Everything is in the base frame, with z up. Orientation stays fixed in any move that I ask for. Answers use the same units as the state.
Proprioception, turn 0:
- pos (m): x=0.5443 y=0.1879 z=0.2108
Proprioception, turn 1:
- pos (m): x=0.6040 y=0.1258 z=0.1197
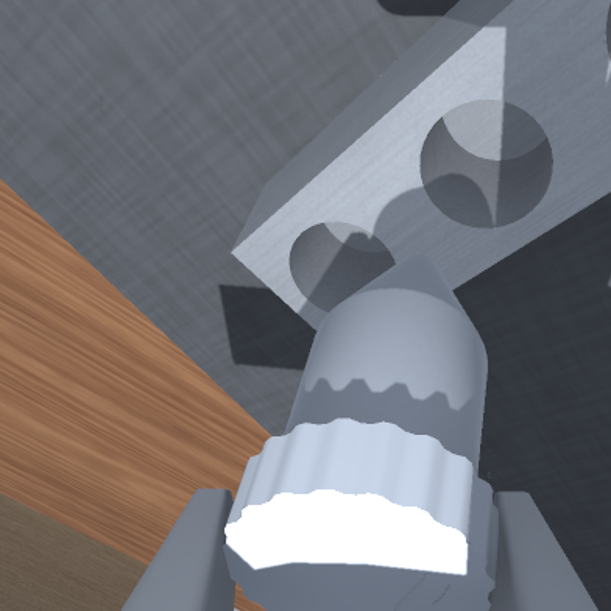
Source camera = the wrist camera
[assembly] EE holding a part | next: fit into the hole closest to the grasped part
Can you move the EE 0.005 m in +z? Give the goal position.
x=0.6040 y=0.1258 z=0.1247
